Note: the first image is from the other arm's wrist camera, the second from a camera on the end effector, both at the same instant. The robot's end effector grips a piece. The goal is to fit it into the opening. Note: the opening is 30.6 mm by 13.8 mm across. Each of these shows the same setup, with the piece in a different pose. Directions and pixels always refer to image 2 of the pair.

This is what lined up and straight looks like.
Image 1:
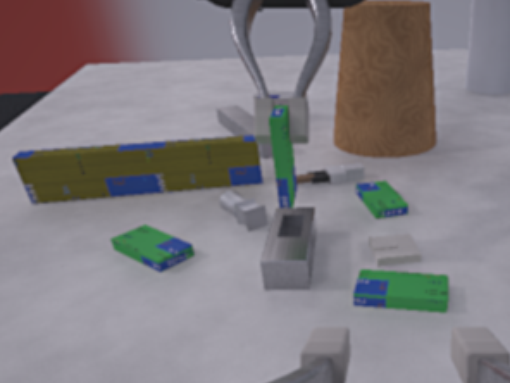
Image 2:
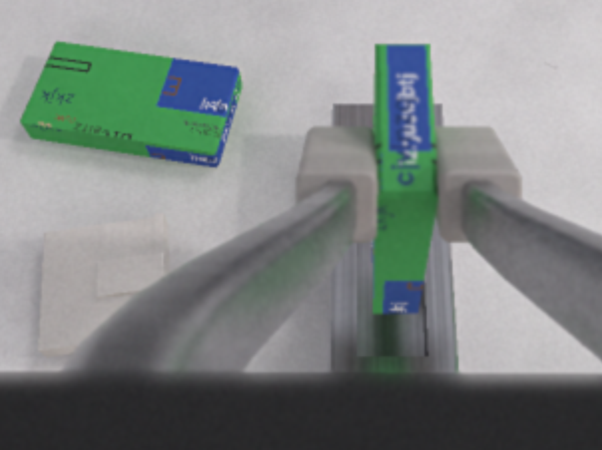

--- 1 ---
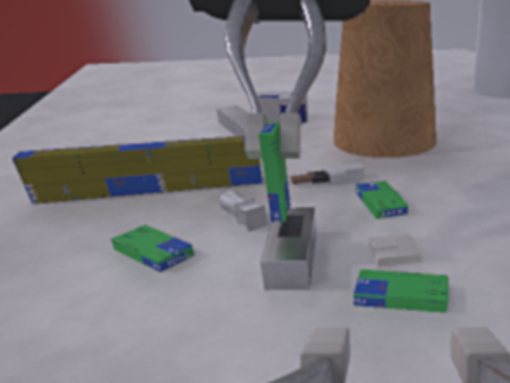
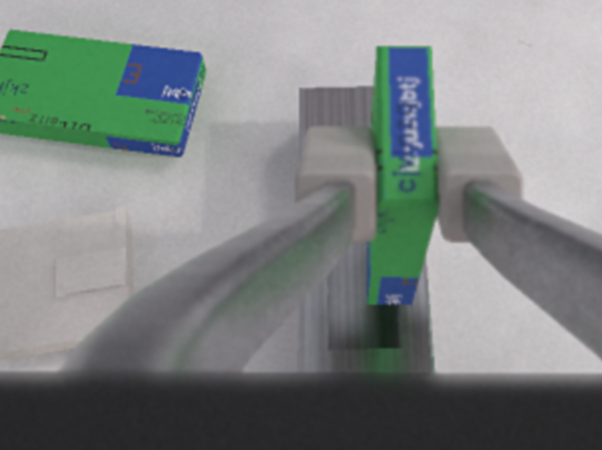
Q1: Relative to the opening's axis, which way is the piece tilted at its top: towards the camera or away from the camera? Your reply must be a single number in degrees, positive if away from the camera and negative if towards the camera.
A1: -2

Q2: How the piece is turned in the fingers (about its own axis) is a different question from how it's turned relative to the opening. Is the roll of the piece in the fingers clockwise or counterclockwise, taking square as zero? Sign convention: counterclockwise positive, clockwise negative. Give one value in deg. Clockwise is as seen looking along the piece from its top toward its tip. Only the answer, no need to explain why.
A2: 0

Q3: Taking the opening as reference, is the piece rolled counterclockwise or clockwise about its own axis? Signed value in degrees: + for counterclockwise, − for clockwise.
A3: -2

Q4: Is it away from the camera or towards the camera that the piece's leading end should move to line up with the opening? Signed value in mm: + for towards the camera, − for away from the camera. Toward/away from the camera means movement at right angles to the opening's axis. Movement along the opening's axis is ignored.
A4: +3.0
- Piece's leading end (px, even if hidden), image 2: (388, 240)
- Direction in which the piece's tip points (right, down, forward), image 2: [-0.01, 0.50, 0.87]

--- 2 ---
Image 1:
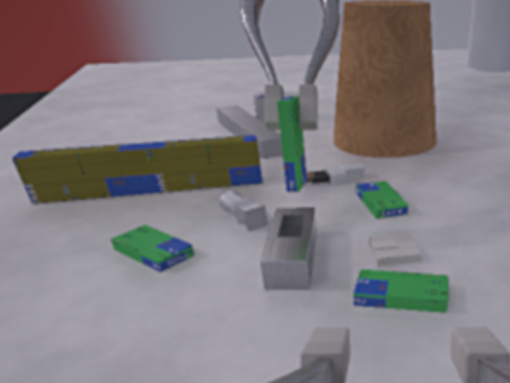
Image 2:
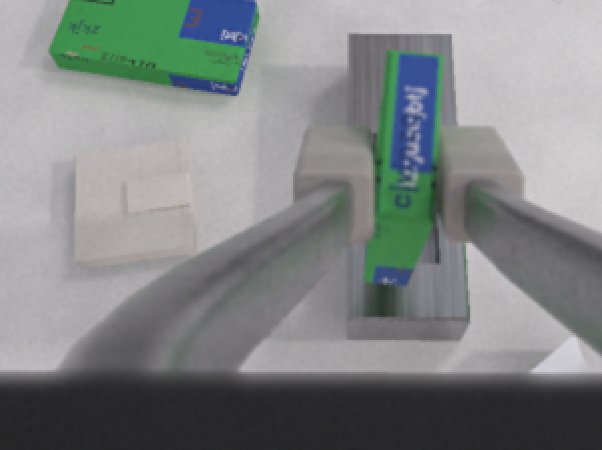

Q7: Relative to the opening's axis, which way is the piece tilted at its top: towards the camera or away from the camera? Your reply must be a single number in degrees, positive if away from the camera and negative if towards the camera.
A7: -7

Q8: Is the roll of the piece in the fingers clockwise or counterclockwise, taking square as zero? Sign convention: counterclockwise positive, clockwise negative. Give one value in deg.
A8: -5

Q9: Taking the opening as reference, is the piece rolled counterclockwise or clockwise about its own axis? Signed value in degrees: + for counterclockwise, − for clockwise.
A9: -5

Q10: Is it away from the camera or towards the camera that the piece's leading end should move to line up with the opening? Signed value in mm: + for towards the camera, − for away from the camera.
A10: -13.1
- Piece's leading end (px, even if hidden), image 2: (389, 218)
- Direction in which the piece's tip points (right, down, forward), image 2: [-0.01, 0.39, 0.92]

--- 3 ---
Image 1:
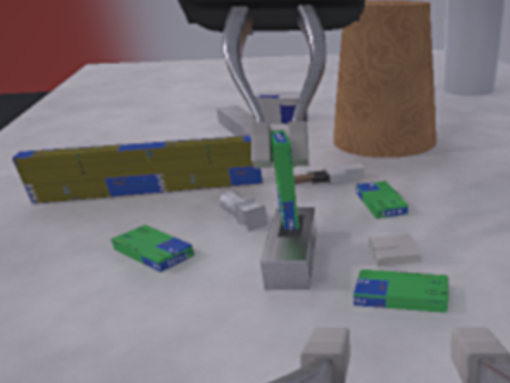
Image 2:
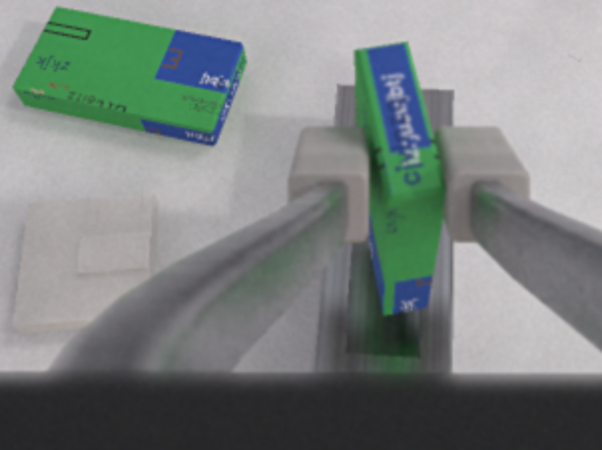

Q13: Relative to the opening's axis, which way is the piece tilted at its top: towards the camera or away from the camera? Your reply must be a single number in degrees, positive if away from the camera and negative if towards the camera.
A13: 0

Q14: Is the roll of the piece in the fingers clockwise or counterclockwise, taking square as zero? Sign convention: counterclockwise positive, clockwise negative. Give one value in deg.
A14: +10

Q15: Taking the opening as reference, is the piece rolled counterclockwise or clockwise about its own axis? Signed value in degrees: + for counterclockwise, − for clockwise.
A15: +14

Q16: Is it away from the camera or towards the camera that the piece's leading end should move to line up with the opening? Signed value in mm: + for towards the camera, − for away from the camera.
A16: +3.3
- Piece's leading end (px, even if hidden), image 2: (391, 248)
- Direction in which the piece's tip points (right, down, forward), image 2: [0.03, 0.54, 0.84]
